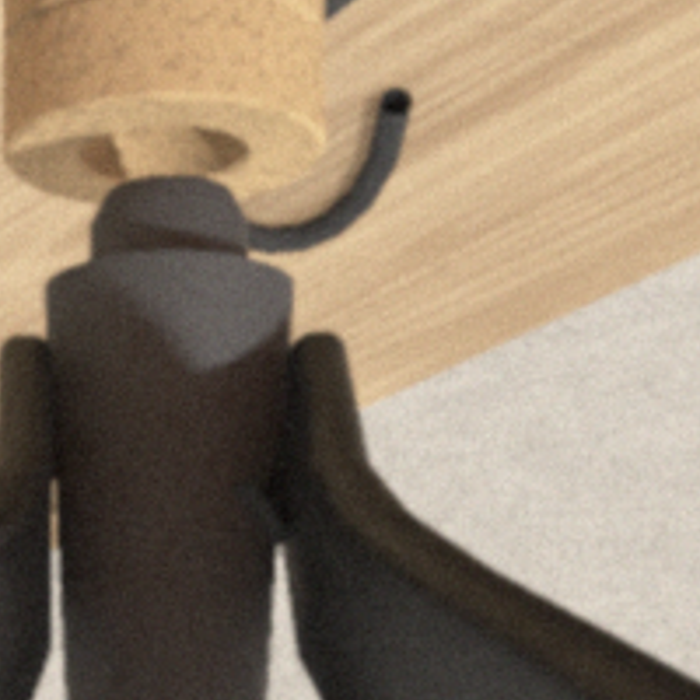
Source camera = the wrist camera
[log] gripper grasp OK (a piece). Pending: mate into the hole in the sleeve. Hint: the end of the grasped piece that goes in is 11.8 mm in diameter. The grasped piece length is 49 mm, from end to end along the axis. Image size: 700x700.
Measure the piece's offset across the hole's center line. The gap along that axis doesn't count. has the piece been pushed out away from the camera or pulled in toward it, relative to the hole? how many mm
pulled in toward the camera, 7 mm
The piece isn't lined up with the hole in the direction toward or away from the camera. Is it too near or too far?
Too near
